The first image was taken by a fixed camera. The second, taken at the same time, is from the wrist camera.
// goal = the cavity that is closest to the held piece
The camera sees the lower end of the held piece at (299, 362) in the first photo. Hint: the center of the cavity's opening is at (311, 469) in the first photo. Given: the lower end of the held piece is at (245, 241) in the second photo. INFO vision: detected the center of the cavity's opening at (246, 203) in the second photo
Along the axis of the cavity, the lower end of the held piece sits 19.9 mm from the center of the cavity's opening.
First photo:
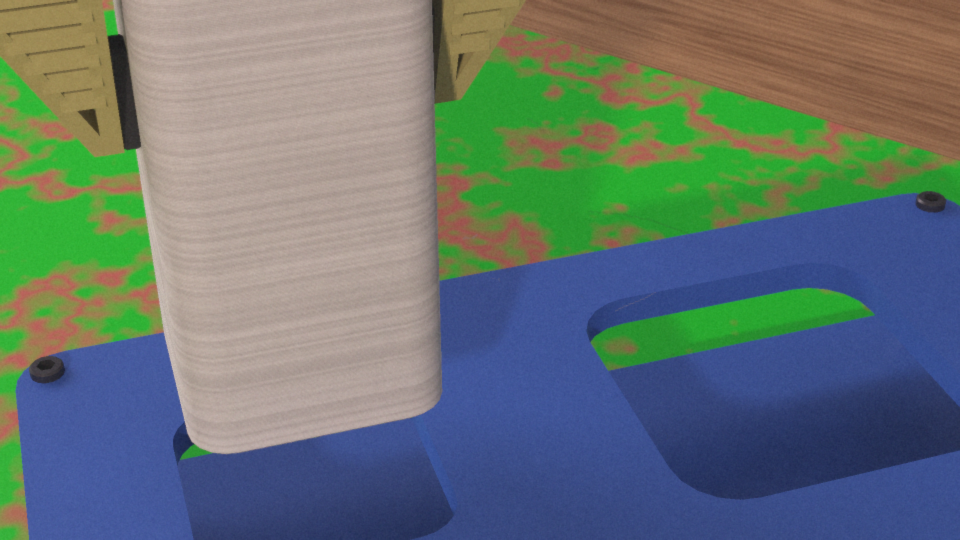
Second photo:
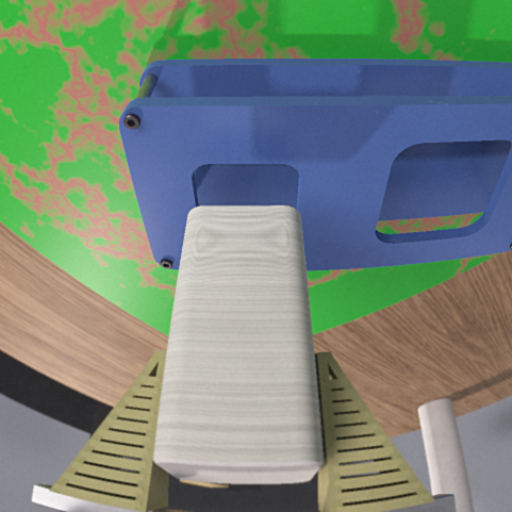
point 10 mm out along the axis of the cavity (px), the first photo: (306, 419)
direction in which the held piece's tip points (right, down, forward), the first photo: [0.01, 0.83, 0.56]
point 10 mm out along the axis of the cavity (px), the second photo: (246, 222)
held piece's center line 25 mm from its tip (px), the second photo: (243, 302)
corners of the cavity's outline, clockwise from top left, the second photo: (189, 163), (301, 163), (296, 236), (200, 236)
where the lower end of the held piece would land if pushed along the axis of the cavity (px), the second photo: (246, 201)
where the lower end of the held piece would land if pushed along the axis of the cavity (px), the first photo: (309, 463)
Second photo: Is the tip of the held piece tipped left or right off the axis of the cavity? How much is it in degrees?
0°
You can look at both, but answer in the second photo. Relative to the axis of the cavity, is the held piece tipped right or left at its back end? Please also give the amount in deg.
0°
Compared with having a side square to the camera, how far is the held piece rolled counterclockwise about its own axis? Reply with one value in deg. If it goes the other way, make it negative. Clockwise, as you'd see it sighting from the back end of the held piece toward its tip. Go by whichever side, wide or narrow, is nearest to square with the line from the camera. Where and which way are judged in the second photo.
3
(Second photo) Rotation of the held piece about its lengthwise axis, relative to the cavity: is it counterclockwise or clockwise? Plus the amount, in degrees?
0°
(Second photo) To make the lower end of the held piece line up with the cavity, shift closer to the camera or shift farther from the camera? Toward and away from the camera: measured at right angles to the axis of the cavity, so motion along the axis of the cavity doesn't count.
farther
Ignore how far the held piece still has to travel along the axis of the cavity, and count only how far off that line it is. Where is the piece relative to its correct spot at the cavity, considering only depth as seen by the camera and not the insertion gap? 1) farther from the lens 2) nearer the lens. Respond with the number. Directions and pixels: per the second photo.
2
